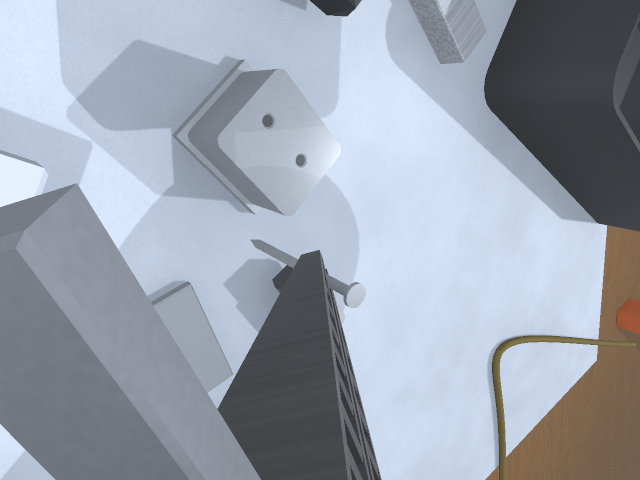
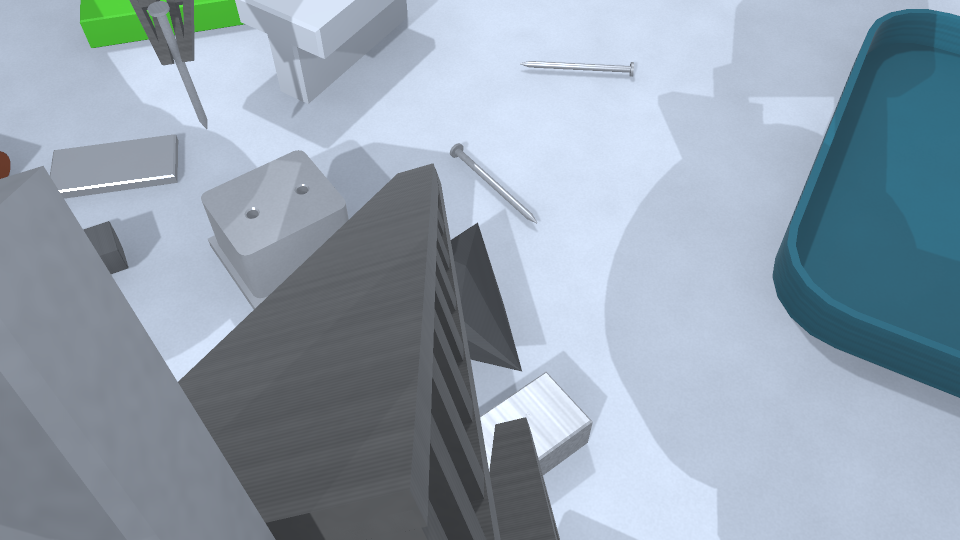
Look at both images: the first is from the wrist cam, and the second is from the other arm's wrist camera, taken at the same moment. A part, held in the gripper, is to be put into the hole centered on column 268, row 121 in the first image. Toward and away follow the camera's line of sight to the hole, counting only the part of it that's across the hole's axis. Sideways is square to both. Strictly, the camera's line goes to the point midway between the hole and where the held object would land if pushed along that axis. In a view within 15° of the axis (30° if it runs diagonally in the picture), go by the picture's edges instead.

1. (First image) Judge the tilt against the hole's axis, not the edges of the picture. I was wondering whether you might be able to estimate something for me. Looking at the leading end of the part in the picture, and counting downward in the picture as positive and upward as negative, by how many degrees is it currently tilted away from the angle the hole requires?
-2°

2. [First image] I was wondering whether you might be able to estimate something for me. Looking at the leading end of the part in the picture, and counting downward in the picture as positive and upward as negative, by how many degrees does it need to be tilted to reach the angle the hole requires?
+2°

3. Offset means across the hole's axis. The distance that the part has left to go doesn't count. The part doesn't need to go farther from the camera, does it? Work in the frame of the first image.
Yes, it does.

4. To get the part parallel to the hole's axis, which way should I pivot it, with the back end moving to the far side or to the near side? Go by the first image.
near side

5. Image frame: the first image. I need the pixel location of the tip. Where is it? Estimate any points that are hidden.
(251, 240)

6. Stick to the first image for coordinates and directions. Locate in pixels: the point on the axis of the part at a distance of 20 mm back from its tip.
(291, 261)

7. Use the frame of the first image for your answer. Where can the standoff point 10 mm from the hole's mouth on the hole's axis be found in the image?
(287, 122)

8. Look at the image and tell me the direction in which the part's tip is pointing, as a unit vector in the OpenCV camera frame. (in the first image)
[-0.61, -0.27, 0.74]

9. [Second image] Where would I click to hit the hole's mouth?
(302, 189)

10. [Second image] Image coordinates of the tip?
(206, 128)

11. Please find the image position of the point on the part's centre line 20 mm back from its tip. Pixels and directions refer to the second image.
(186, 77)

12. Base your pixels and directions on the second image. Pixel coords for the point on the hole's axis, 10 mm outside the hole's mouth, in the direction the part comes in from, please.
(296, 165)

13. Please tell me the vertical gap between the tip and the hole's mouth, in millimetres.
9.6

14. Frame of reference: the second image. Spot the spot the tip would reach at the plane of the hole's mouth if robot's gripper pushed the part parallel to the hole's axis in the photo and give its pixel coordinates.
(214, 151)

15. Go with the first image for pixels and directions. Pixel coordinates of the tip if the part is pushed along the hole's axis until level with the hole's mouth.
(235, 232)

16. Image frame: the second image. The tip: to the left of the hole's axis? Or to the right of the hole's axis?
left
